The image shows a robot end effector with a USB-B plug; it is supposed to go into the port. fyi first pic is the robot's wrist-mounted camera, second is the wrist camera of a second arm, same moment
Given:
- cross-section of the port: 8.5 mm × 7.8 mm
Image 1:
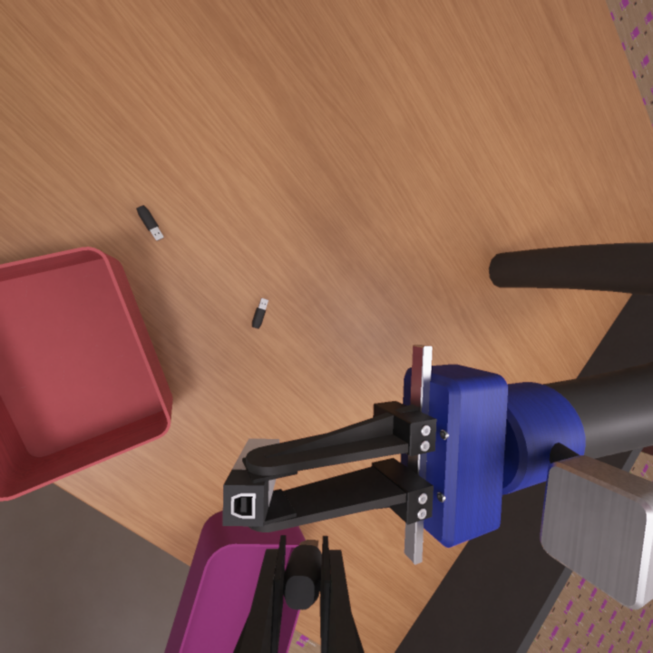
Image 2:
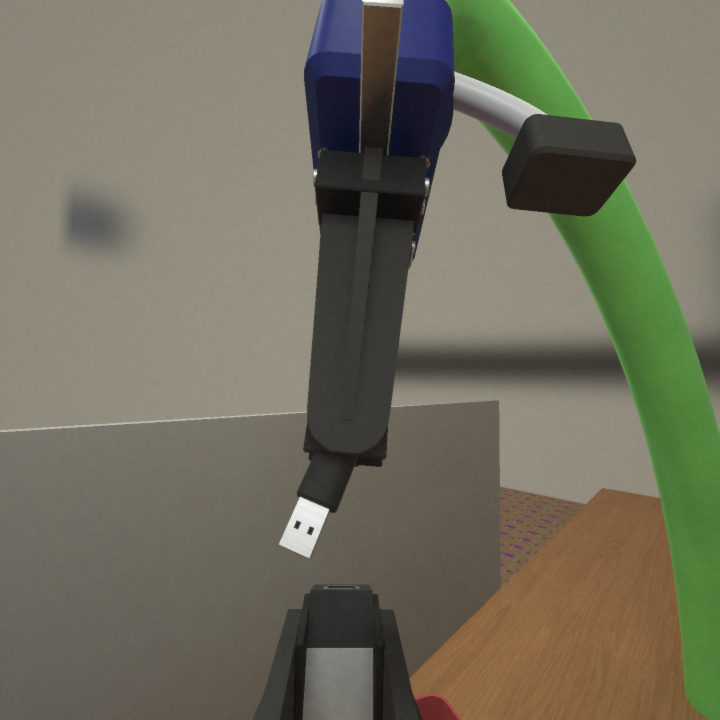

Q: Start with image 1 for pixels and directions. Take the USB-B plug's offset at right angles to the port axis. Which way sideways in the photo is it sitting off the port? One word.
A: right

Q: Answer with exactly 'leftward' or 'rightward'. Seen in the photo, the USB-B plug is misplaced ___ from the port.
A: rightward

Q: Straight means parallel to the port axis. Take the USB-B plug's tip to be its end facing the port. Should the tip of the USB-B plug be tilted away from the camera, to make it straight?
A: No

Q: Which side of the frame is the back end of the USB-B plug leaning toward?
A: Left

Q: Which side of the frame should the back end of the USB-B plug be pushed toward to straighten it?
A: Right

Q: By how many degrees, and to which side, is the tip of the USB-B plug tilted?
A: 6.2° to the right

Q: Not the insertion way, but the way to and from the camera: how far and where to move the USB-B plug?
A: 6.1 mm closer to the camera

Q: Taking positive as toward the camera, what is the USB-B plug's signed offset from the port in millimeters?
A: -6.1 mm

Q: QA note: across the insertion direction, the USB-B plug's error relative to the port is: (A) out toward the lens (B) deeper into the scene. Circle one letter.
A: B
